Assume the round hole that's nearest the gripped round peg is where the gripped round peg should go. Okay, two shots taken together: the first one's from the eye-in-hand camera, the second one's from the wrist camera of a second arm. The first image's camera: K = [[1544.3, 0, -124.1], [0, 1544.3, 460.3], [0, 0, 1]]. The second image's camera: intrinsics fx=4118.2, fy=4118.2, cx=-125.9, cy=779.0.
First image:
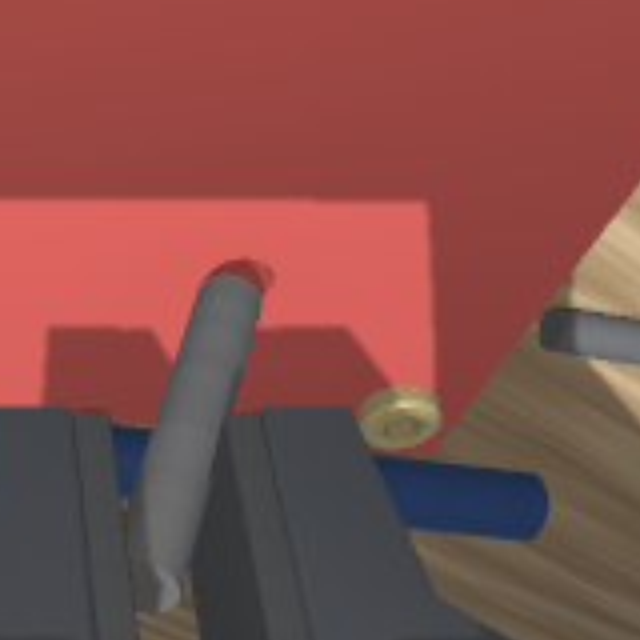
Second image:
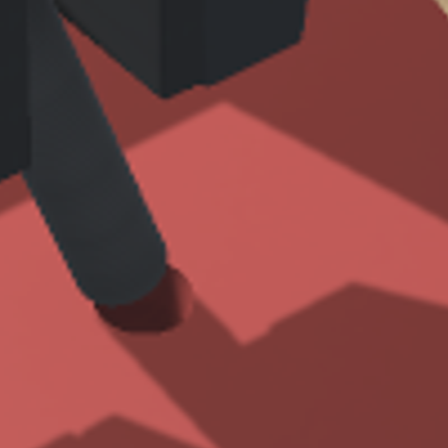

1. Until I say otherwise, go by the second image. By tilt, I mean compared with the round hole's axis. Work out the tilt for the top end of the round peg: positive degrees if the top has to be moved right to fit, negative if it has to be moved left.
+19.2°

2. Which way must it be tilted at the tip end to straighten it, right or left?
left

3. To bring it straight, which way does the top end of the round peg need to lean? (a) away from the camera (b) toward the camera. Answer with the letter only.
a

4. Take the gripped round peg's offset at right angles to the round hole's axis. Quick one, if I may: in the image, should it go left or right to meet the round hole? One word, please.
right

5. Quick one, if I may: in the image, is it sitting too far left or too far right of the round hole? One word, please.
left
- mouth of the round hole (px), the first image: [239, 282]
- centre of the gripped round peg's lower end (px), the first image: [229, 301]
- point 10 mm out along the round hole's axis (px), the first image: [256, 388]
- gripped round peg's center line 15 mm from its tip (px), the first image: [186, 441]
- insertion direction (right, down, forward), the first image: [0.01, -0.81, 0.58]
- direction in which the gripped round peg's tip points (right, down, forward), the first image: [0.34, -0.69, 0.64]
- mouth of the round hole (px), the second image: [143, 296]
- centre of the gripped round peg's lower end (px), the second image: [121, 265]
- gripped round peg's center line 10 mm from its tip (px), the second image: [61, 141]
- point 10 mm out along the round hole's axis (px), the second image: [156, 152]
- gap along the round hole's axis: 2.3 mm
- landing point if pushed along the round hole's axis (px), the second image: [118, 298]
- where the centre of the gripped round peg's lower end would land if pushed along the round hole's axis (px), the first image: [225, 277]
